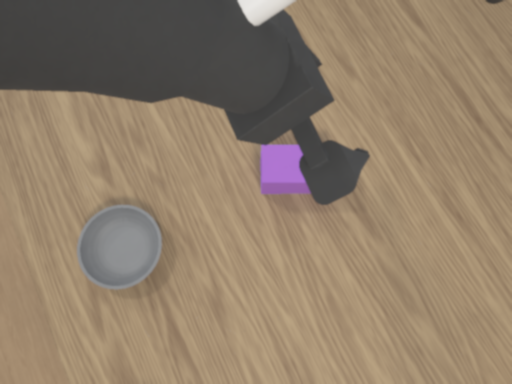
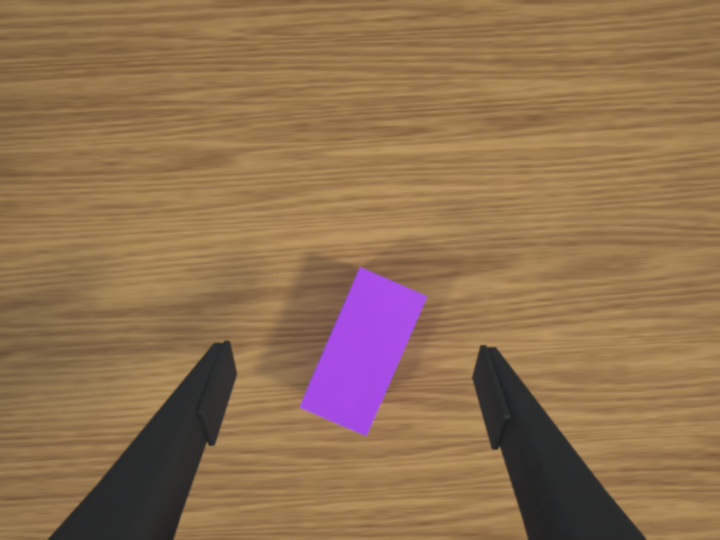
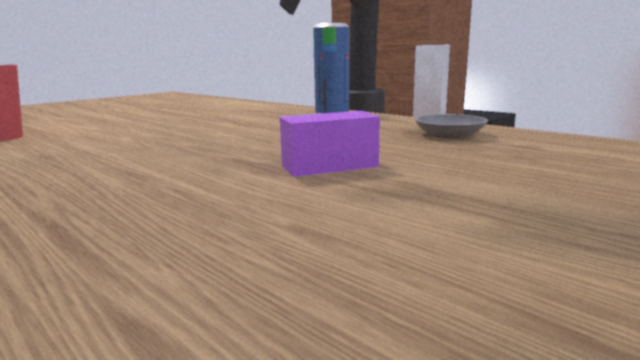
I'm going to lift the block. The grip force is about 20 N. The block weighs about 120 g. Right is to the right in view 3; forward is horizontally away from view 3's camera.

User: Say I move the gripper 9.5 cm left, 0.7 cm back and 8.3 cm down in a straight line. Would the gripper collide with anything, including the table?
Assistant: No.
